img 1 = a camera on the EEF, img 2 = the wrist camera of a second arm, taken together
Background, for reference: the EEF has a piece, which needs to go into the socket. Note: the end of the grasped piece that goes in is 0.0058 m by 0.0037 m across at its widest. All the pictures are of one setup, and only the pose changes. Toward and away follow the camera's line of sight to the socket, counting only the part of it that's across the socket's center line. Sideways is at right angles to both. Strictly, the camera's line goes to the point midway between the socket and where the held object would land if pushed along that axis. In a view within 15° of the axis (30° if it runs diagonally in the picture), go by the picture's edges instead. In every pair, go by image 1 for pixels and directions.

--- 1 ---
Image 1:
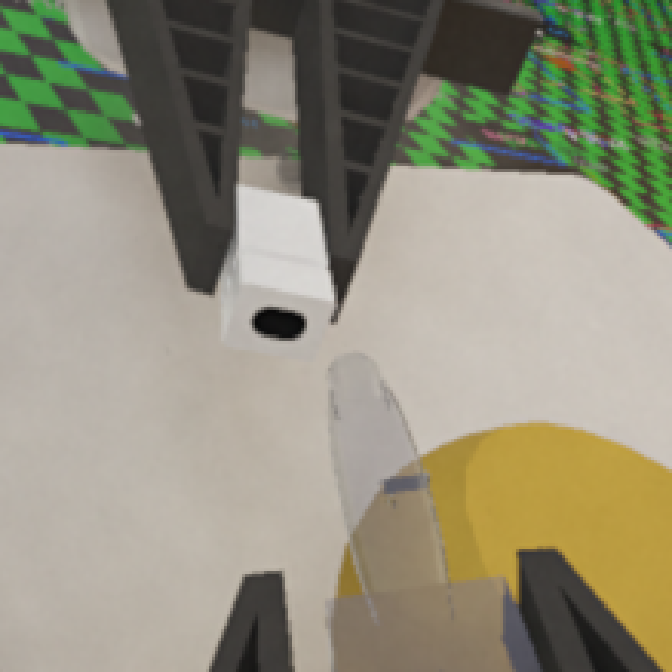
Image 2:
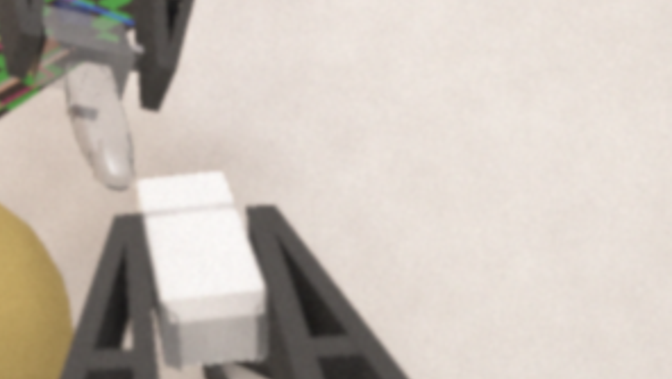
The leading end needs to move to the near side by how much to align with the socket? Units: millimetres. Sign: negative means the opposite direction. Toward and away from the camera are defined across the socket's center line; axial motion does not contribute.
+2.4
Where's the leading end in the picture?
(349, 360)
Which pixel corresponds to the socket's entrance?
(278, 323)
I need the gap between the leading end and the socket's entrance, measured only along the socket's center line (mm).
5.5 mm

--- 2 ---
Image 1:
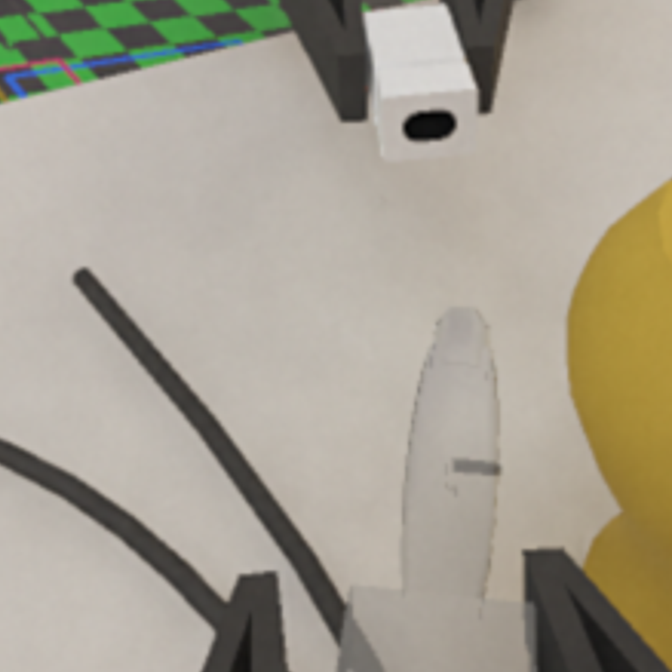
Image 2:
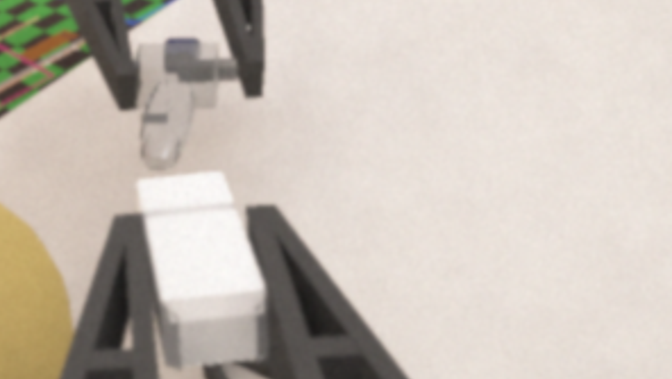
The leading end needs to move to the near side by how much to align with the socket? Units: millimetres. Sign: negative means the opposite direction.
+8.7
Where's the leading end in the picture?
(463, 313)
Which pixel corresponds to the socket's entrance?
(429, 126)
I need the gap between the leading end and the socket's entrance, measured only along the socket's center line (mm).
24.4 mm

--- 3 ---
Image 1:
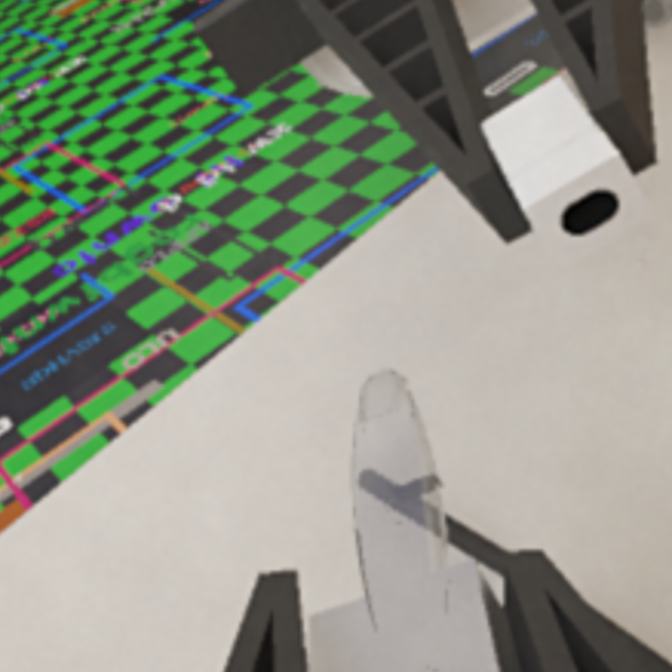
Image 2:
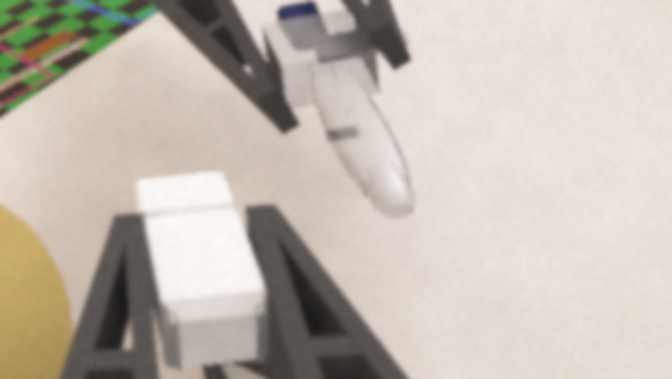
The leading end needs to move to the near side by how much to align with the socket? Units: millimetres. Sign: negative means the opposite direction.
+10.3
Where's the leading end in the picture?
(382, 379)
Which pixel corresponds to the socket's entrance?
(589, 212)
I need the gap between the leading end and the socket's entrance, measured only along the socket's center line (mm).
0.8 mm

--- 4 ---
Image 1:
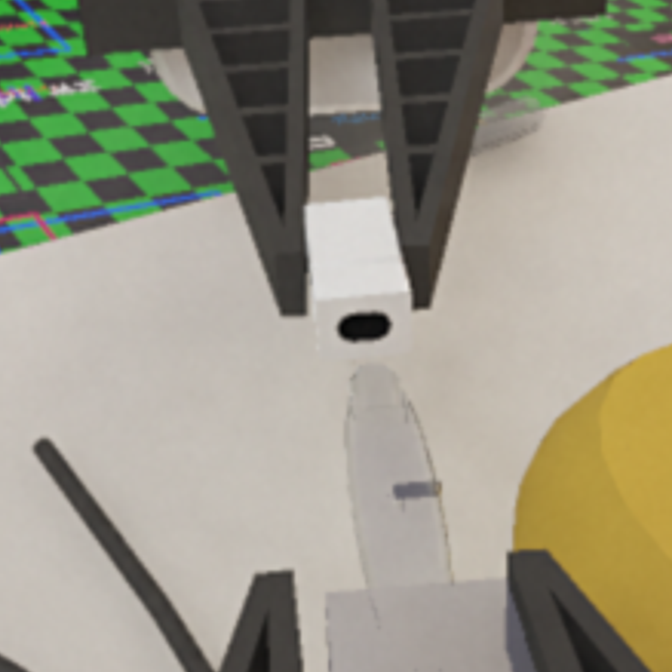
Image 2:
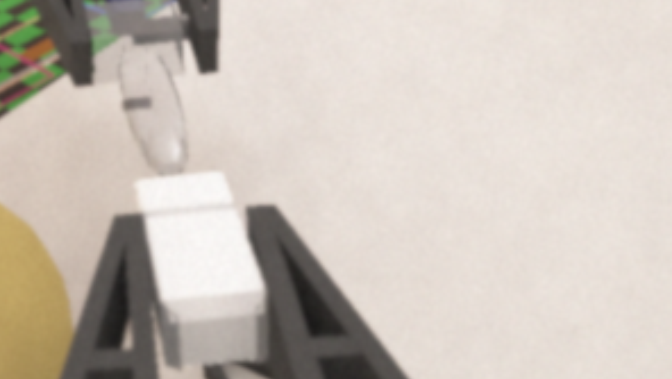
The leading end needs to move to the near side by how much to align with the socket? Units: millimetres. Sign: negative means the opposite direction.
0.0
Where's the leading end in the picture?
(372, 371)
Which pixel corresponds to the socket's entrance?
(364, 326)
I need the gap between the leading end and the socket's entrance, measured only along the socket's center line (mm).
8.7 mm

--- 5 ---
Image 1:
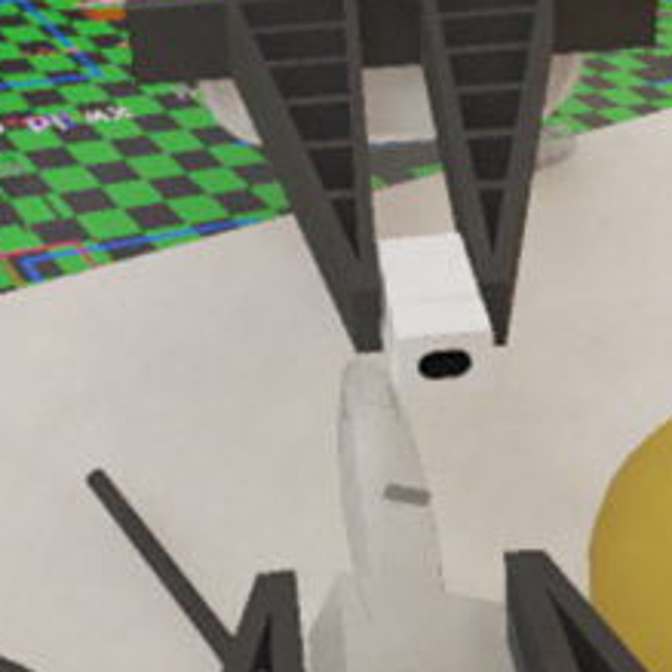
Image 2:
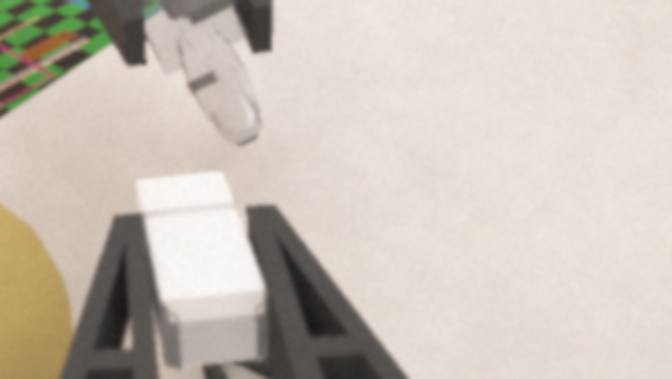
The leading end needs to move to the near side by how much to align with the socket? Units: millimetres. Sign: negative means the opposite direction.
-6.8
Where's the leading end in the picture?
(363, 367)
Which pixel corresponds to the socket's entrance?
(444, 364)
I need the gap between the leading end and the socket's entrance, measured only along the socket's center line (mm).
6.3 mm
